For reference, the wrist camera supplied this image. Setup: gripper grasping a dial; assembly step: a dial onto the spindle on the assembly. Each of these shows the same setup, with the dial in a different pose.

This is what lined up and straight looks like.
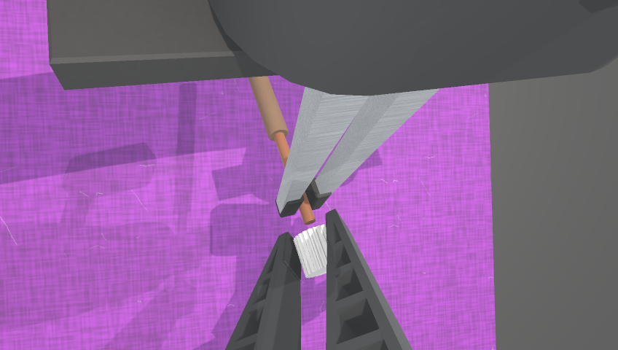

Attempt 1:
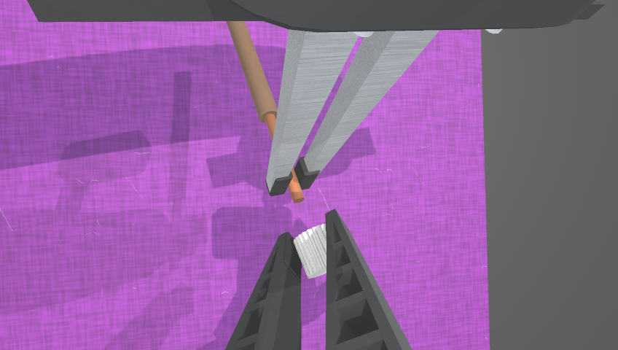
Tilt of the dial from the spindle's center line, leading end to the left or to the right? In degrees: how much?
Left, 4 degrees

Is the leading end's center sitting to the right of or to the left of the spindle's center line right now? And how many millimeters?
Right, 1.2 mm

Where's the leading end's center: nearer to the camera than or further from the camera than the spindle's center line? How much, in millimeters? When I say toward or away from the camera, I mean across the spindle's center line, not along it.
Further, 2.9 mm

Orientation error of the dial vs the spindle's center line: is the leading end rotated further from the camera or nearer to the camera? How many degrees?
0 degrees

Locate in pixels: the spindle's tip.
[299, 200]

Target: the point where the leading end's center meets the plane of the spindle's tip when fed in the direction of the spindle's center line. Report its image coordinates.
[301, 201]

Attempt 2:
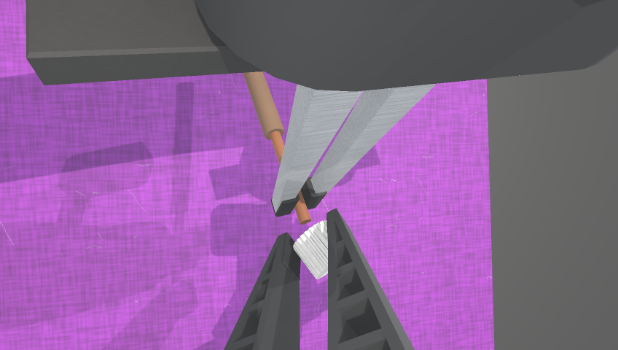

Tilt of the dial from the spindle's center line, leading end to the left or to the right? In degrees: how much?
Left, 18 degrees

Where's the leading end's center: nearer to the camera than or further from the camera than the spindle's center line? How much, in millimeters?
Further, 1.9 mm

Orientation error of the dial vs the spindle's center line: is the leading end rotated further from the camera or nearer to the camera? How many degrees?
0 degrees

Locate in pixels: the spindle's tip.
[305, 221]

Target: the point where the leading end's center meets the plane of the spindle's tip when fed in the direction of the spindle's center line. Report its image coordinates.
[306, 222]

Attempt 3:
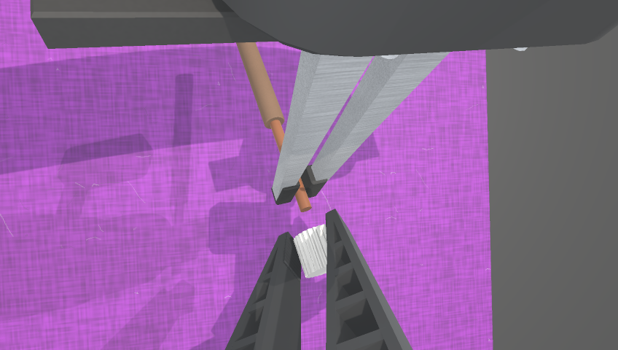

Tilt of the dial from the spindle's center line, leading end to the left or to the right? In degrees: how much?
0 degrees

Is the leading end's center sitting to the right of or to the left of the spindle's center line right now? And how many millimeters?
Left, 0.4 mm

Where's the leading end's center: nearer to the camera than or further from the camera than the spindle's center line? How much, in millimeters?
Further, 3.1 mm

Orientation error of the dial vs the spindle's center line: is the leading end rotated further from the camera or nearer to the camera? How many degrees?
Further, 1 degree

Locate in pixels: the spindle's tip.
[306, 209]

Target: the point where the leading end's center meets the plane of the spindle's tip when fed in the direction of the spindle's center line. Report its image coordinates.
[306, 211]

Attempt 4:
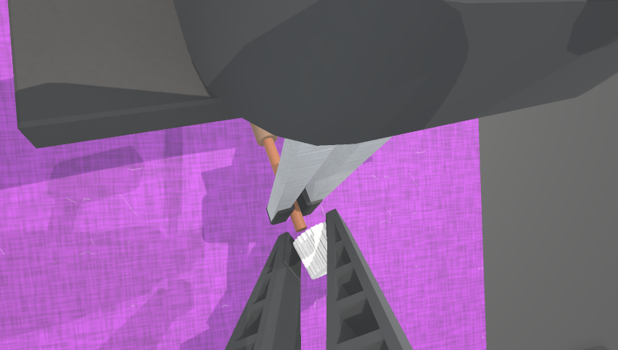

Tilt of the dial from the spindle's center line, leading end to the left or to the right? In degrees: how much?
Left, 9 degrees

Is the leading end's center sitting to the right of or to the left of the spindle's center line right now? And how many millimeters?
Right, 4.0 mm

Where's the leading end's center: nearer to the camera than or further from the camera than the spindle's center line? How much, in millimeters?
Nearer, 0.6 mm

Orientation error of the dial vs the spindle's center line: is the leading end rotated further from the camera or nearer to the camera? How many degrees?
Further, 3 degrees

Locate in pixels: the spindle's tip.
[301, 229]

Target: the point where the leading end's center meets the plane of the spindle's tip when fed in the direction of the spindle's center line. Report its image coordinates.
[309, 226]

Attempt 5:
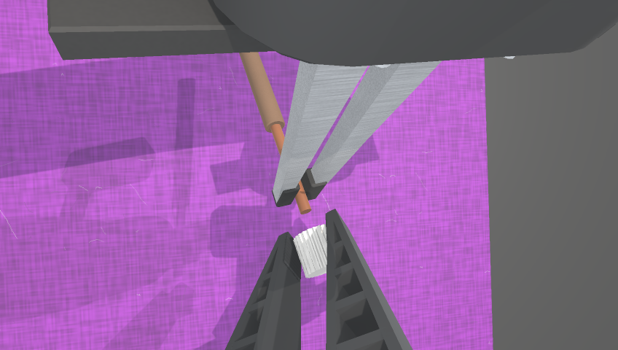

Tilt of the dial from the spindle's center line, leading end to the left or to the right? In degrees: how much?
0 degrees

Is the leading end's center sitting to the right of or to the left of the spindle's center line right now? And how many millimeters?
0.0 mm

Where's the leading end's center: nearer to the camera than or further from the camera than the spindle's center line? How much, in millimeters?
Further, 0.1 mm

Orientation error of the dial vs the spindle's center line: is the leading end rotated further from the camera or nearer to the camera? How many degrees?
0 degrees

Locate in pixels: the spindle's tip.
[306, 211]

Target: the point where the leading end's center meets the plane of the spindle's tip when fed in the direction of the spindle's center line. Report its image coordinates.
[306, 211]

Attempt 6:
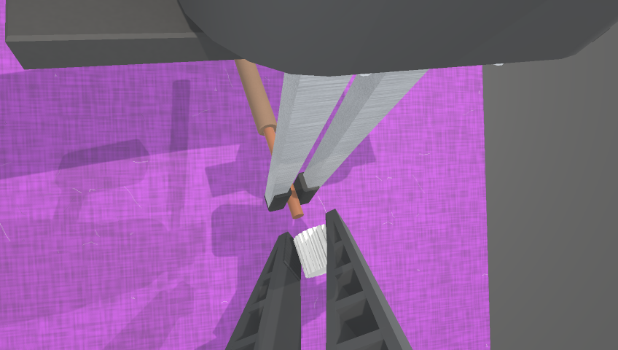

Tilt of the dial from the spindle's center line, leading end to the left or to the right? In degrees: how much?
0 degrees

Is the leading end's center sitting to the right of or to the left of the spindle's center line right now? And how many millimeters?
Right, 4.5 mm

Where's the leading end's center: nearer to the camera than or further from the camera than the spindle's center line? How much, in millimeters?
Further, 1.5 mm

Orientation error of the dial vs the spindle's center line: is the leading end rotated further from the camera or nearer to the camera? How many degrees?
0 degrees

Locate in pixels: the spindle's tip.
[298, 216]

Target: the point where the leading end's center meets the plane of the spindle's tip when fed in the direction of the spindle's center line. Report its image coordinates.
[307, 214]

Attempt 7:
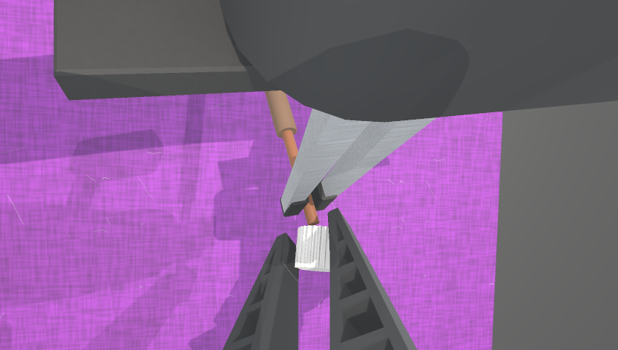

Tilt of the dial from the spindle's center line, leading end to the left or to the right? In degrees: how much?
Right, 21 degrees

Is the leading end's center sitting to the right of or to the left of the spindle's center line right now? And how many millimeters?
Right, 1.9 mm

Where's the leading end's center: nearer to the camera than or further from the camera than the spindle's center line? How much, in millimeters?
Nearer, 0.4 mm

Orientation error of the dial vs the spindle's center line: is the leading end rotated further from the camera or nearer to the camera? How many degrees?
Nearer, 1 degree

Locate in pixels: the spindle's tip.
[313, 224]

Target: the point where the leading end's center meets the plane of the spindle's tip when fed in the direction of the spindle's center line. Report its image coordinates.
[317, 222]
